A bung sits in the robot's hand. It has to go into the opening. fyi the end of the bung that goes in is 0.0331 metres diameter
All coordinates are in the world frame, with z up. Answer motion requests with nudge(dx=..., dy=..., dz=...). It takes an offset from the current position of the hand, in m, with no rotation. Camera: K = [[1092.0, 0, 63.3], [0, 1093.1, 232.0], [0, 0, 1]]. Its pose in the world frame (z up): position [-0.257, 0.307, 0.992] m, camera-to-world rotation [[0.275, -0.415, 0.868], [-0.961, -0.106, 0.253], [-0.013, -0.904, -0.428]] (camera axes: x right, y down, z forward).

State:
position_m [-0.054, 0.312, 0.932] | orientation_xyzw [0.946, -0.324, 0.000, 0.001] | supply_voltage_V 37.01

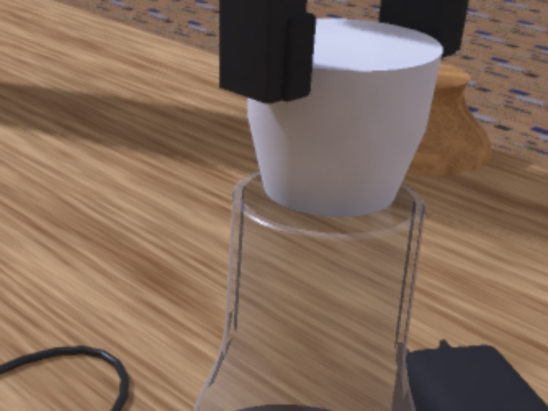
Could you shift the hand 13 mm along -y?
nudge(dx=0.000, dy=-0.013, dz=0.000)

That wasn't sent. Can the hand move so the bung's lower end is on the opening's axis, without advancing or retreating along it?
nudge(dx=0.000, dy=0.000, dz=0.000)
